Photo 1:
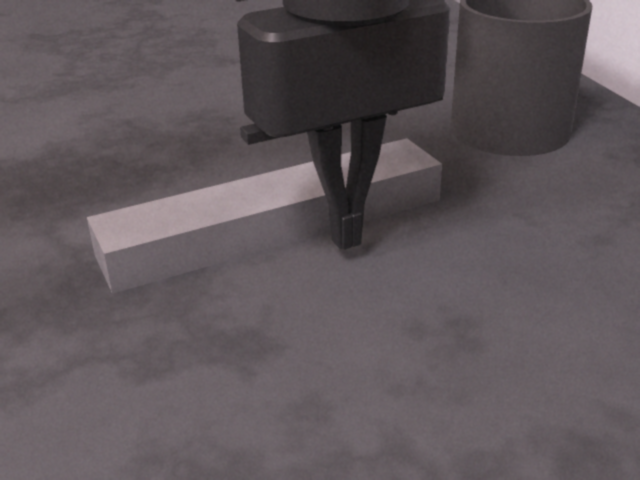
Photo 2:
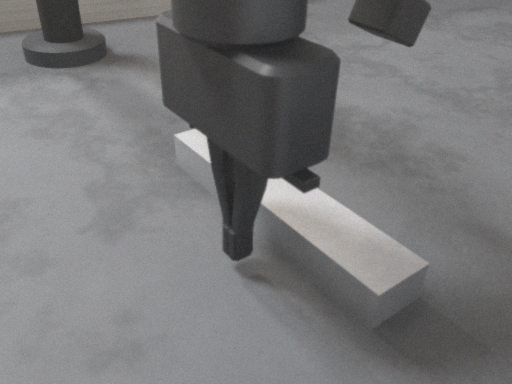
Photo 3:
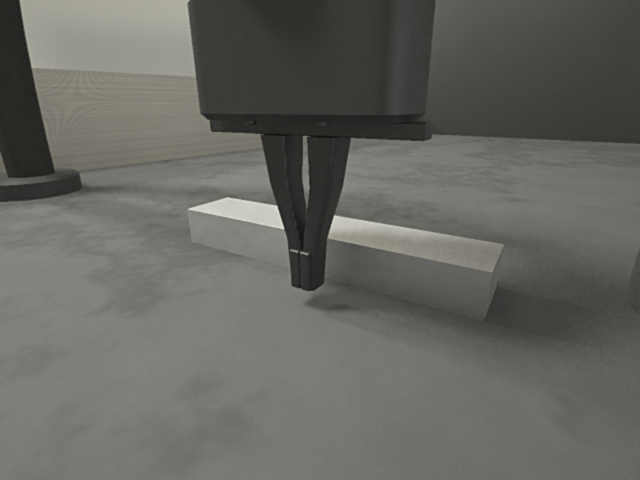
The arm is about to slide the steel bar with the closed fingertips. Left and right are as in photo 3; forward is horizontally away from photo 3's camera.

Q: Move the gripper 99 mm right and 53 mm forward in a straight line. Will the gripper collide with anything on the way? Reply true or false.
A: true
